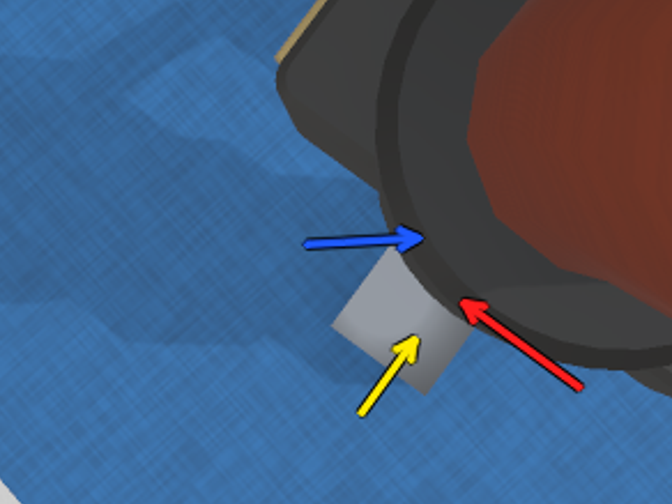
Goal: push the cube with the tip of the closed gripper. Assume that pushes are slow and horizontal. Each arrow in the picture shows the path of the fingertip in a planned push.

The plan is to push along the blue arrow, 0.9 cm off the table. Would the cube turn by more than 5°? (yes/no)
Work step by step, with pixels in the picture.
The push goes from (307, 244) to (418, 238).
In the picture, it goes mostly right.
The center of mass is at (410, 312).
The push's line passes above the center of mass.
Pushing right, above the center of mass, turns it clockwise.
Answer: yes
